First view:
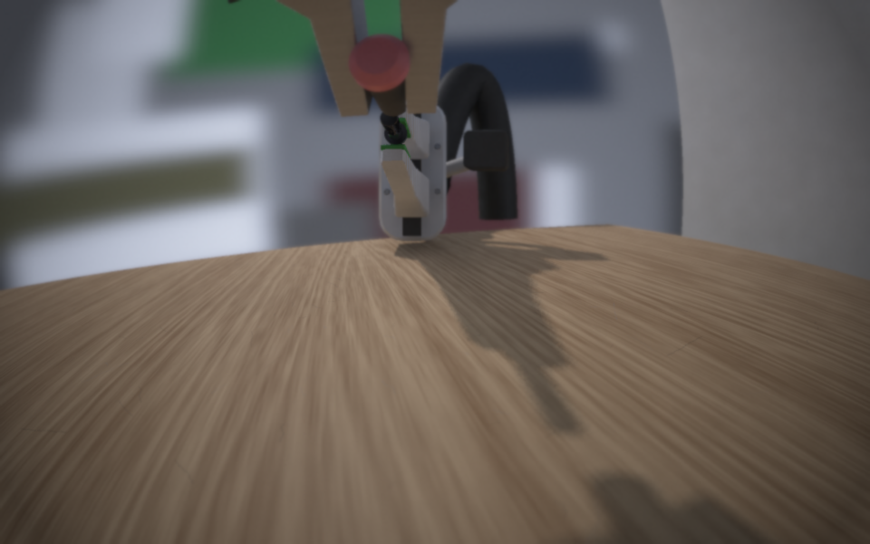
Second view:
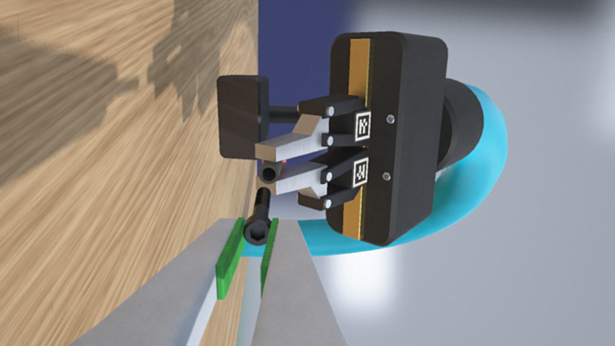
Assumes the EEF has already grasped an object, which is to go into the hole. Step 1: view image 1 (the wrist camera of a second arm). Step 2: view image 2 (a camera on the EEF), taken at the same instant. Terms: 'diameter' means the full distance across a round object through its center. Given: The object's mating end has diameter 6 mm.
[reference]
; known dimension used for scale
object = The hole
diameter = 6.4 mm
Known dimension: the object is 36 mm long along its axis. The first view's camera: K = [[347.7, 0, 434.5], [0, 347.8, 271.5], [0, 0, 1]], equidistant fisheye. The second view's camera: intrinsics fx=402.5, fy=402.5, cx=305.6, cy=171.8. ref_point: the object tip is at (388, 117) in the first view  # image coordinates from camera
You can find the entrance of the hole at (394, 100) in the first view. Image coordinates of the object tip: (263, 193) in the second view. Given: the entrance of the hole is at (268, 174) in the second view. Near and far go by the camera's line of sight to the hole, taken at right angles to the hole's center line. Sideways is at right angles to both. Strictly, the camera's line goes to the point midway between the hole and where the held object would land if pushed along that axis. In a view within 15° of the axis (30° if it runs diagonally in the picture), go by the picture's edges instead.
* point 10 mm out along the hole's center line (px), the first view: (398, 111)
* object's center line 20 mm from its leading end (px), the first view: (393, 128)
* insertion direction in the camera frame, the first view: [0.00, 0.17, -0.98]
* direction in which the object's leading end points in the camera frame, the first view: [0.04, 0.23, -0.97]
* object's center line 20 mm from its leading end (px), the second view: (260, 213)
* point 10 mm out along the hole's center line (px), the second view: (266, 181)
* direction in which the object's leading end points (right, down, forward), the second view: [-0.05, -0.31, 0.95]
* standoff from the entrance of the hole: 15.6 mm
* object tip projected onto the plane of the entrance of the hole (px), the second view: (267, 182)
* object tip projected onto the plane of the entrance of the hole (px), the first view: (381, 102)
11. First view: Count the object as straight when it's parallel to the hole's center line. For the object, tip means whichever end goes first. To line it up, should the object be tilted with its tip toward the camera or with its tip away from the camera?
Tilt it 4° with its tip away from the camera.
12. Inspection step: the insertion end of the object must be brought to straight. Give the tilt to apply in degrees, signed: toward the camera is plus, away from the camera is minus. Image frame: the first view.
-4°
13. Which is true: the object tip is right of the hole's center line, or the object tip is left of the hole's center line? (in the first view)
left
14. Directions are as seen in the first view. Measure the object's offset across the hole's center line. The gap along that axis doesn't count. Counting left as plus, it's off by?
3.3 mm
